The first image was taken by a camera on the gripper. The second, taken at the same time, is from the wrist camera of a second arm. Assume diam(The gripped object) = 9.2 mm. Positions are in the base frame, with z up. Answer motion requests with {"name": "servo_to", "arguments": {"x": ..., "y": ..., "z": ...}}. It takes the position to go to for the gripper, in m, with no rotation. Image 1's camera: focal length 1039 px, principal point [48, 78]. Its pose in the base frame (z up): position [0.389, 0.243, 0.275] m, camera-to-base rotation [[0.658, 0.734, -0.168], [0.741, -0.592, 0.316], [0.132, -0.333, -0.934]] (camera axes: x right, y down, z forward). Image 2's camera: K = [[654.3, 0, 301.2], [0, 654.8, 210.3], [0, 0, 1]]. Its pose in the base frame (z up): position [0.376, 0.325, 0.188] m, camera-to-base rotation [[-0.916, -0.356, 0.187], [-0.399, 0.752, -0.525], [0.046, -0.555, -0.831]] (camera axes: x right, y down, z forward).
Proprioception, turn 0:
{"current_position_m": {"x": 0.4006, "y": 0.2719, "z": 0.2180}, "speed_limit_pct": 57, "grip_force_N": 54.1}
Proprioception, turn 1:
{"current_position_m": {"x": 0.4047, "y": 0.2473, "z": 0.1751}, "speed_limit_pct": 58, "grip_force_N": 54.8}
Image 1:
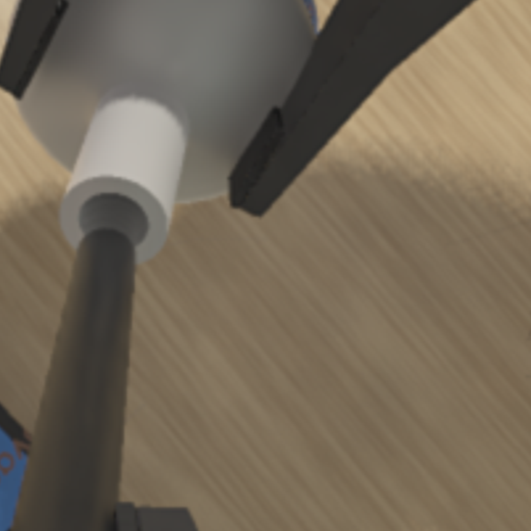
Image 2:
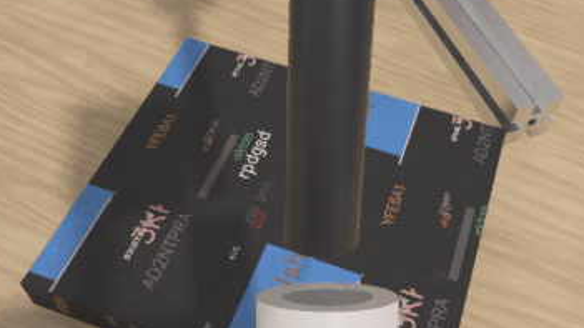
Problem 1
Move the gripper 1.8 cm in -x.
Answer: {"name": "servo_to", "arguments": {"x": 0.3867, "y": 0.2473, "z": 0.1751}}
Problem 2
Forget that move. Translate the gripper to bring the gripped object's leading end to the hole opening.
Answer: {"name": "servo_to", "arguments": {"x": 0.4014, "y": 0.2526, "z": 0.1722}}
